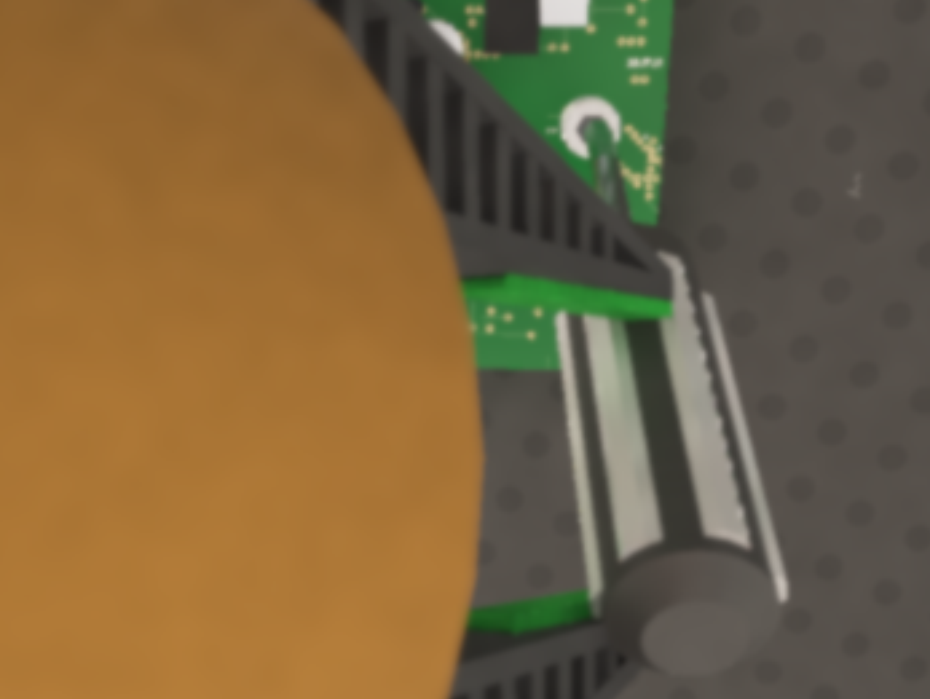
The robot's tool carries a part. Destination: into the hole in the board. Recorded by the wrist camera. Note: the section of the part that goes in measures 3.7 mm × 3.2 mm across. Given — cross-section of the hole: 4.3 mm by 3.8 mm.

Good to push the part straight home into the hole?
No. Tilt the part's back end 20.9 degrees toward the top of the picture, pivoting on its tip. Roll it 2.3 degrees clockwise, as seen from its back end. Then push it straight in.
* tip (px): x=598, y=130
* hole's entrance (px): x=592, y=129
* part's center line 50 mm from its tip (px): x=641, y=354
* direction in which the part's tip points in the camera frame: [0.10, -0.62, 0.78]
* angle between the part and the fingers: 47.4 degrees

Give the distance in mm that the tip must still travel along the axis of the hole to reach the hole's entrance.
Hard to tell when looking along the axis: roughly 0 to 16 mm. A look from the side would settle it.
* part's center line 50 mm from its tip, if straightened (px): x=649, y=189
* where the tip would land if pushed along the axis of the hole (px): x=595, y=127
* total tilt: 21.0 degrees
